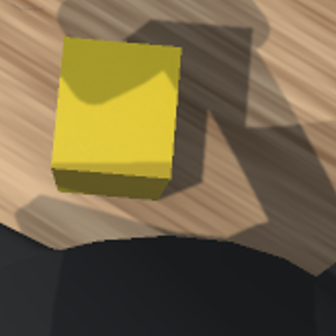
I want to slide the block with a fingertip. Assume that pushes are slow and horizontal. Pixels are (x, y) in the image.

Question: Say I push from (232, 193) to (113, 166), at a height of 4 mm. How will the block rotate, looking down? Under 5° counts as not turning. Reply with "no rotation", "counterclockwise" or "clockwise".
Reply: clockwise
